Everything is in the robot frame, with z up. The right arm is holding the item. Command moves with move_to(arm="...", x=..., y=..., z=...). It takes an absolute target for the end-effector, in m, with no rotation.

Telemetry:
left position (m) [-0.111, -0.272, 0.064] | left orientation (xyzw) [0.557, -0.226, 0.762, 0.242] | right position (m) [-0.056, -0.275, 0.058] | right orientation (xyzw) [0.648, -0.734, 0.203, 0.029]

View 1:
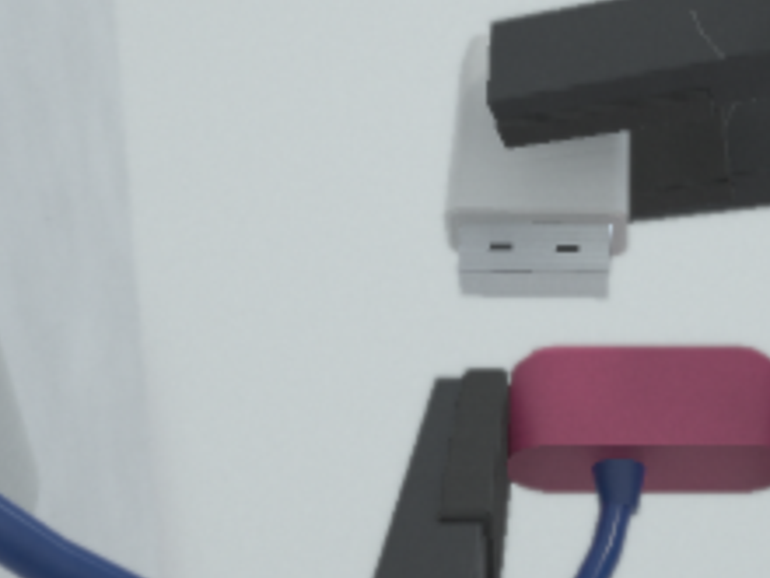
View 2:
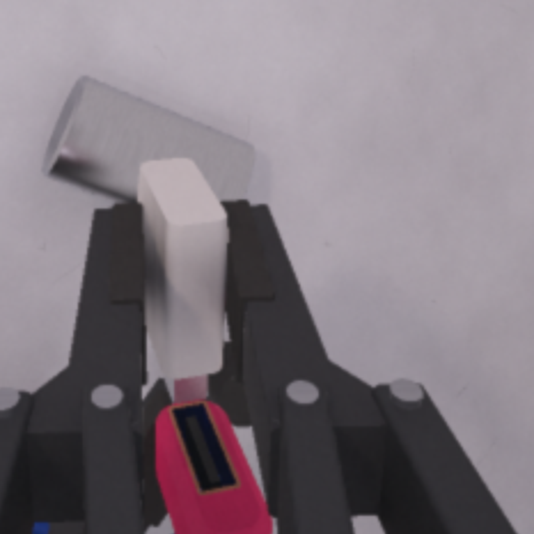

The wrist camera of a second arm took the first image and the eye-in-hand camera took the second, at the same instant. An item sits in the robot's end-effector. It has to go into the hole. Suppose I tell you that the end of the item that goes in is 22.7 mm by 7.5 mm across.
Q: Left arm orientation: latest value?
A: [0.557, -0.226, 0.762, 0.242]
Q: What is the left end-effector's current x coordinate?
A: -0.111
